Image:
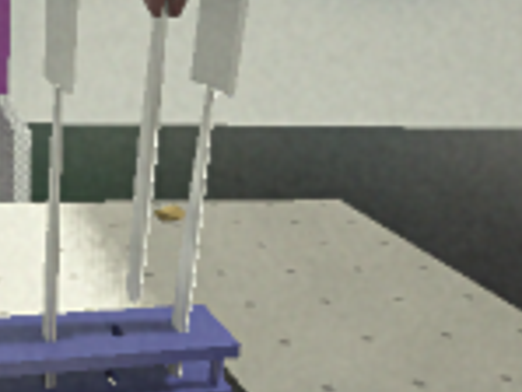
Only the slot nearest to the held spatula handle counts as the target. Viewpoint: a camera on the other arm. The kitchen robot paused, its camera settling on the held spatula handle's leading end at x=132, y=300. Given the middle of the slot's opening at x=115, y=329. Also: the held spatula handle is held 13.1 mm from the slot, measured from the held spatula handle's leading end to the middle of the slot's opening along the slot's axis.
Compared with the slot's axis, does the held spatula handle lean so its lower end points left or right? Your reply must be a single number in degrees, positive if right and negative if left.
0
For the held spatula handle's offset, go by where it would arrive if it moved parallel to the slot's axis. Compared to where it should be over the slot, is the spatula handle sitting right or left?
right
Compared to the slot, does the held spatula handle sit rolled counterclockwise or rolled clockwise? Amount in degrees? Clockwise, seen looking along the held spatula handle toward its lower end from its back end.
Can't tell exactly from this view: somewhere between 20 deg clockwise and 36 deg counterclockwise. I'd look again from closer, or from another side.
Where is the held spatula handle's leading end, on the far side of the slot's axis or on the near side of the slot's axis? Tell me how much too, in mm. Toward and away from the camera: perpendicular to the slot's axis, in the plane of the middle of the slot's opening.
Unclear from this view: probably between 4.0 mm to the near side and 9.0 mm to the far side. I'd look again from closer, or from another side.
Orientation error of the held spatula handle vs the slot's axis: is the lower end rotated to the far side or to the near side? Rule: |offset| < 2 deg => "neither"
neither
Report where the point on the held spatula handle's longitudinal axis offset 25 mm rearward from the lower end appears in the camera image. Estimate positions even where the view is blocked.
x=139, y=233
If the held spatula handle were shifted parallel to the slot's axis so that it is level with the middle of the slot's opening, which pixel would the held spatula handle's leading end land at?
x=129, y=332
